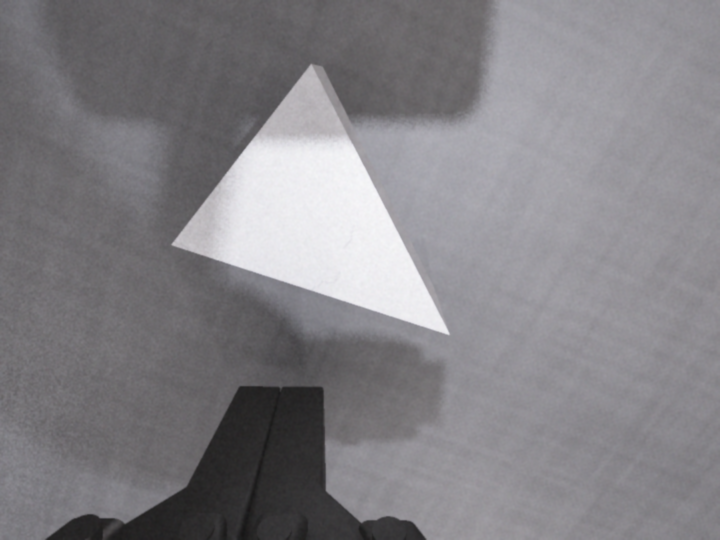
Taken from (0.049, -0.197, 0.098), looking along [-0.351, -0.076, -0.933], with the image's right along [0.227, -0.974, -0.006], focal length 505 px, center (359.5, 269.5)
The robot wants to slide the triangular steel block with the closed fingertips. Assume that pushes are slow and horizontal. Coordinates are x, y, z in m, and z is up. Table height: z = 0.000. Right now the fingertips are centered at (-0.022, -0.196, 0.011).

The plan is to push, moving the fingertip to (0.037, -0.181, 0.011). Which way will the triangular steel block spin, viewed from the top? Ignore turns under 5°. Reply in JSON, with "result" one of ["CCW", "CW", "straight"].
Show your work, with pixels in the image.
The push goes from (283, 428) to (254, 130).
In the image, it goes mostly up.
The center of mass is at (319, 207).
The push's line passes left of the center of mass.
Pushing up, left of the center of mass, turns it clockwise.
Answer: {"result": "CW"}
